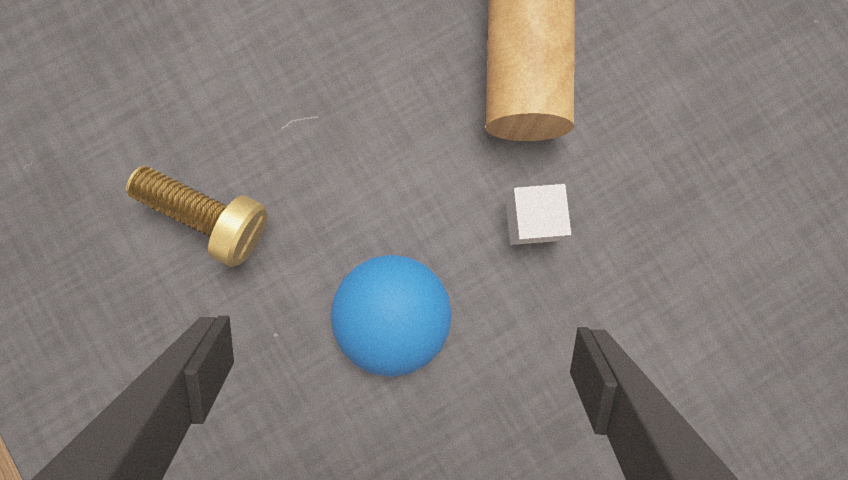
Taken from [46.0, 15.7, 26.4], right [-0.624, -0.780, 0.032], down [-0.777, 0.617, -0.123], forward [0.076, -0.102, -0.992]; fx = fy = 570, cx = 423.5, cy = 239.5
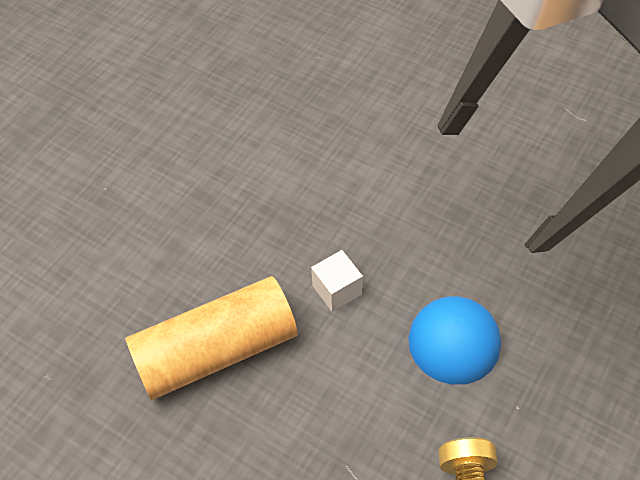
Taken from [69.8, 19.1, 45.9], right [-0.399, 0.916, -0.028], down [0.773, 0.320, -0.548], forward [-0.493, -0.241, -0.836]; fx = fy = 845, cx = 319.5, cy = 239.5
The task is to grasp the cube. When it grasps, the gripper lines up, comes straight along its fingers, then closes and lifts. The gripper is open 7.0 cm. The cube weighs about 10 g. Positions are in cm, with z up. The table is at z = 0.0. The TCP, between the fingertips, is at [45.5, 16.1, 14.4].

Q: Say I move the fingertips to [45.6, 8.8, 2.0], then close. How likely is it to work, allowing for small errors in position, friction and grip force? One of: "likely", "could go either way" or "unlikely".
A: likely
